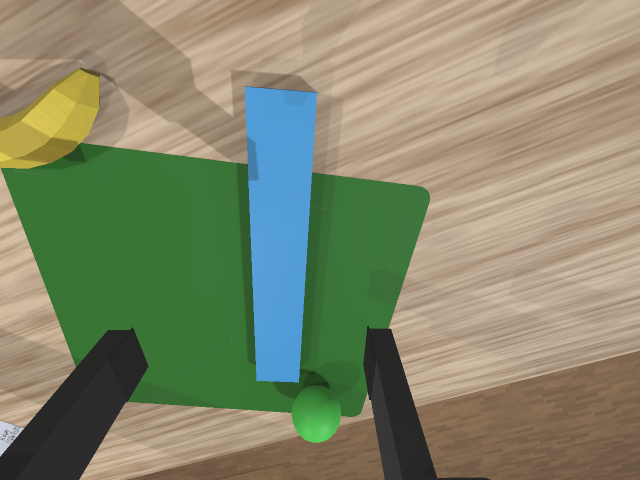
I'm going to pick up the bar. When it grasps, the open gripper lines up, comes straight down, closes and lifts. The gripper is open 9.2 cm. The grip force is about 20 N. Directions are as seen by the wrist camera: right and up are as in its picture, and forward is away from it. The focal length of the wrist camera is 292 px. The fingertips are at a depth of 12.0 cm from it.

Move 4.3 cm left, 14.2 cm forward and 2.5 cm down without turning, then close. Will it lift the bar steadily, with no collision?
No.
